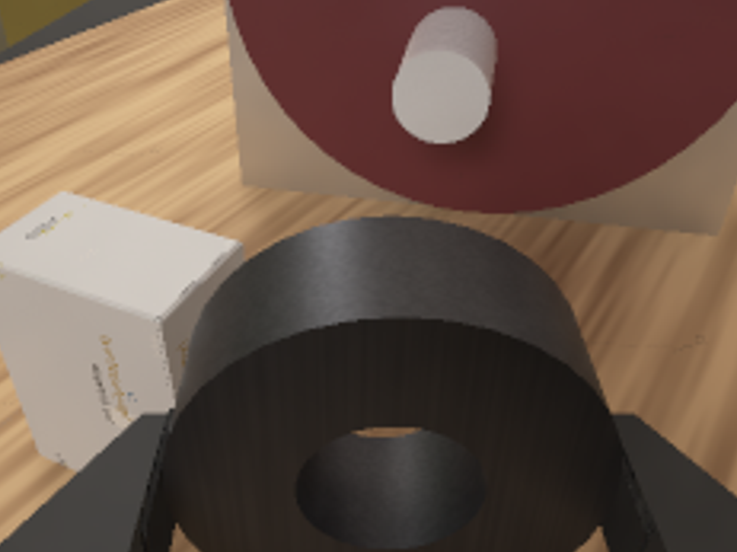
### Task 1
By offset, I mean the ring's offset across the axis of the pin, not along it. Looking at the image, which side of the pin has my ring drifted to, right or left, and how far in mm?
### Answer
Right, 2 mm
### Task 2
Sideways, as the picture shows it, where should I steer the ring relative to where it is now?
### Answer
Further left
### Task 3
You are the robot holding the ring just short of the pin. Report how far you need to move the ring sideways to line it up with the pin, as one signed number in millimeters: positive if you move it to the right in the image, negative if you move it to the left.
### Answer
-2 mm
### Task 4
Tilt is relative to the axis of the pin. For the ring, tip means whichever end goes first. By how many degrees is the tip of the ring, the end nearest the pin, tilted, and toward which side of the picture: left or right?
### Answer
11° to the left
